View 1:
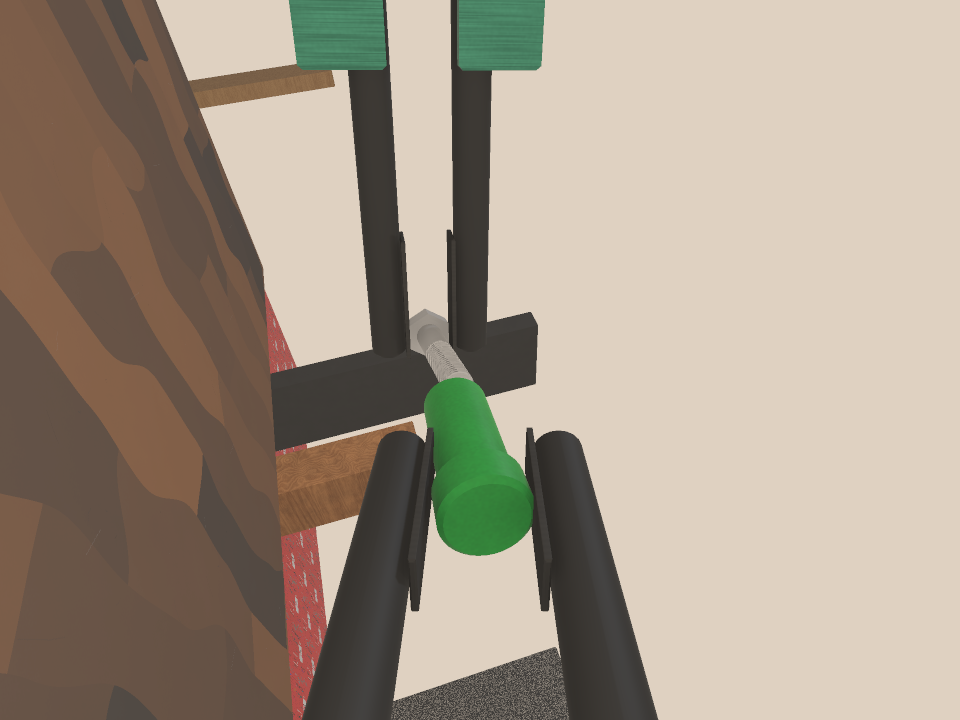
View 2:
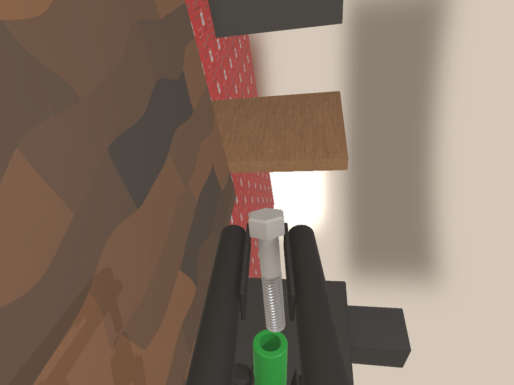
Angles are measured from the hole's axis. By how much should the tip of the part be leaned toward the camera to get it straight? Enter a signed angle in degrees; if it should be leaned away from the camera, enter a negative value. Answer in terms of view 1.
-4°
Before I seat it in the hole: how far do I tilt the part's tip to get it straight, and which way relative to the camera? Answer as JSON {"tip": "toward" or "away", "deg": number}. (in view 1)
{"tip": "away", "deg": 4}
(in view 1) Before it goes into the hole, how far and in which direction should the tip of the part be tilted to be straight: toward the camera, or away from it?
4° away from the camera
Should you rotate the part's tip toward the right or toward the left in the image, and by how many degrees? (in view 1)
Toward the left, 6°
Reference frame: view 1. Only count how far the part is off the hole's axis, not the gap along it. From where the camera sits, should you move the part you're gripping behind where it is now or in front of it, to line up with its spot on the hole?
In front
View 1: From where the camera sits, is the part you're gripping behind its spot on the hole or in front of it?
Behind
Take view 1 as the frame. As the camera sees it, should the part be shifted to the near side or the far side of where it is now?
the near side
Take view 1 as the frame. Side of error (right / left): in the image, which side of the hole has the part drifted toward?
Right
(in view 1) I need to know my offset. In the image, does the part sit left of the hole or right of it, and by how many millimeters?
Right of it, 2 mm
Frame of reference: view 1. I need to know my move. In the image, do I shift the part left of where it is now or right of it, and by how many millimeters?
Left of it, 2 mm
